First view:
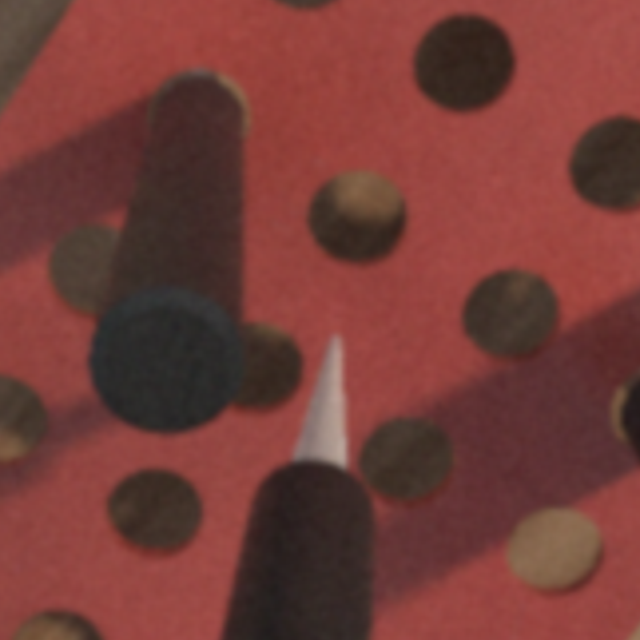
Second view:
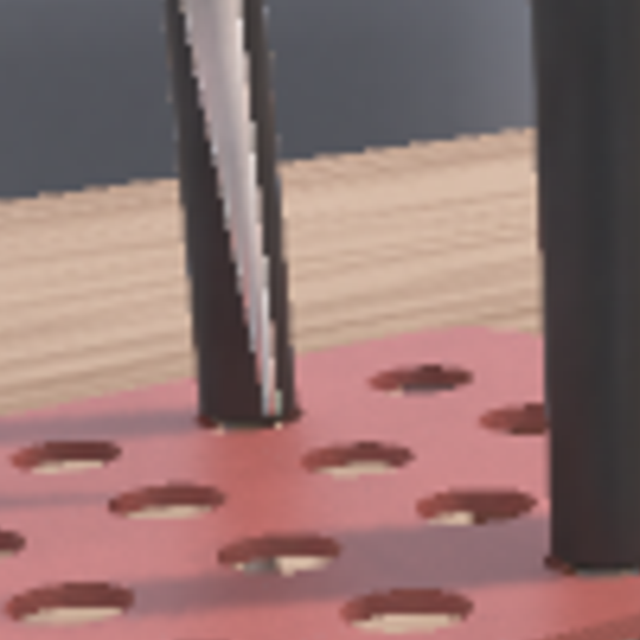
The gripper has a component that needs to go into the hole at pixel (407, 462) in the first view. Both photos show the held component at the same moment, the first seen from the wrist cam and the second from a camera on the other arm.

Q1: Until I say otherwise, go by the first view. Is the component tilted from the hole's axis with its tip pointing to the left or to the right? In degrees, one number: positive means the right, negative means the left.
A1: 5
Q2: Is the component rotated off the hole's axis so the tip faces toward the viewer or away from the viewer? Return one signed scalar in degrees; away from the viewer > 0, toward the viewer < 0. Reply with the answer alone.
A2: 4
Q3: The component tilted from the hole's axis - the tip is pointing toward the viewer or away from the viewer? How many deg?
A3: 4° away
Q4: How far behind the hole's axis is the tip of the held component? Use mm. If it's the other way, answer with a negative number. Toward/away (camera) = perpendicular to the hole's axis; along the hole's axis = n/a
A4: -20.2
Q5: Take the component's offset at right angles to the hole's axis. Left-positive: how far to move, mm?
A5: -5.4 mm
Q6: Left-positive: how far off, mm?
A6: 5.4 mm
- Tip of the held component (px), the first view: (335, 341)
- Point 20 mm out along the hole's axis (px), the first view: (428, 549)
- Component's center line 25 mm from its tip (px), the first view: (323, 428)
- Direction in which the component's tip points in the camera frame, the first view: [0.08, -0.13, 0.99]
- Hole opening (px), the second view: (279, 552)
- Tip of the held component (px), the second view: (272, 411)
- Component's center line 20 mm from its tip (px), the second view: (241, 203)
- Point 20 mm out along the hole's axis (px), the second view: (262, 339)
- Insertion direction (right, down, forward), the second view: [0.04, 0.89, 0.46]
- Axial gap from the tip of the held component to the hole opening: 7.8 mm
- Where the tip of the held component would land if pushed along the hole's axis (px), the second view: (278, 489)
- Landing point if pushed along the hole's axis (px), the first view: (331, 315)
